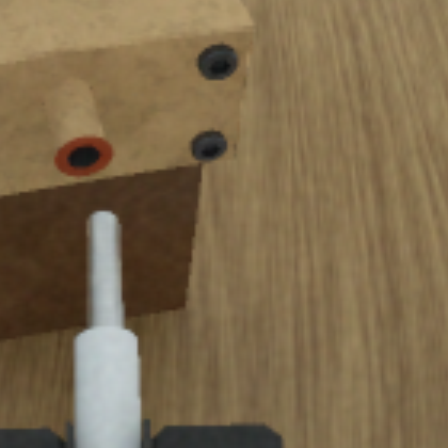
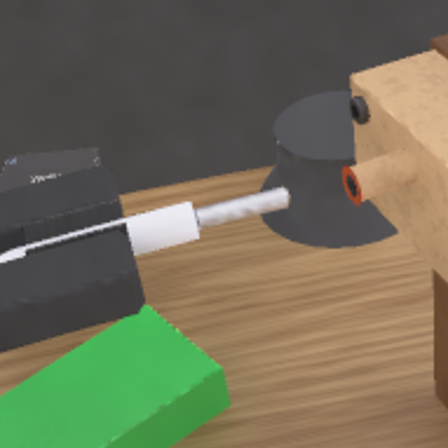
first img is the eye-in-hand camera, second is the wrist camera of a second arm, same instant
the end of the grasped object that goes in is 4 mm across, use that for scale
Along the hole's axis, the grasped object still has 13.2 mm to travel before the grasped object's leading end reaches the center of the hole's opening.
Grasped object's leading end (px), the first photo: (102, 217)
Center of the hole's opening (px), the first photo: (83, 156)
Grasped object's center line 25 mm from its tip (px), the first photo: (107, 397)
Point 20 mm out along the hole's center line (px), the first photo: (114, 274)
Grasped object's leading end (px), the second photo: (288, 196)
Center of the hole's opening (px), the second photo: (351, 185)
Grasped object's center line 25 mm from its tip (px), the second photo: (157, 229)
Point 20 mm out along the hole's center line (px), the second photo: (257, 220)
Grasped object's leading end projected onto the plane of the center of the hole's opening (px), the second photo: (350, 173)
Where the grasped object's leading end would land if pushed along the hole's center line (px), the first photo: (82, 143)
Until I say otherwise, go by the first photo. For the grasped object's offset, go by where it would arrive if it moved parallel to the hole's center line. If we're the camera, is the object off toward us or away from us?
toward us
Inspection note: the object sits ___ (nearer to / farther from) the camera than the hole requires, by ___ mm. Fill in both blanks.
Nearer to, 3 mm
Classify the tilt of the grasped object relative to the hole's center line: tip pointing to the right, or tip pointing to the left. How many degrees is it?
Right, 10°
